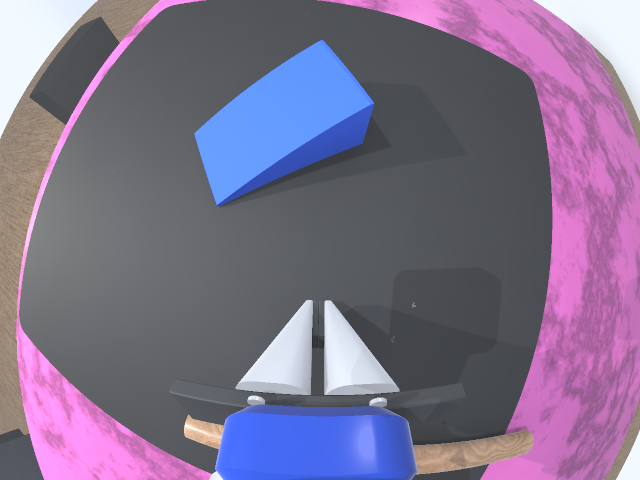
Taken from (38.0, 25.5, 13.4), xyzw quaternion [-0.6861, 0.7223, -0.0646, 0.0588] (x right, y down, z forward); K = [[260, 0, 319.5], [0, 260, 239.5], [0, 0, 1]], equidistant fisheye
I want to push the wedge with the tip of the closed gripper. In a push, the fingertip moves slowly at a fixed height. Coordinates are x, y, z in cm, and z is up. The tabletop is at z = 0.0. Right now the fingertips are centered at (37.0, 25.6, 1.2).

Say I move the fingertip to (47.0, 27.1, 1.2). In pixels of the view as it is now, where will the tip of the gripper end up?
(281, 121)

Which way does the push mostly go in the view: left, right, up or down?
up

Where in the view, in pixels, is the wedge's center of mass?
(291, 115)

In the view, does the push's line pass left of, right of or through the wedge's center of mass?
Left of it

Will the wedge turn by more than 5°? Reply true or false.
true
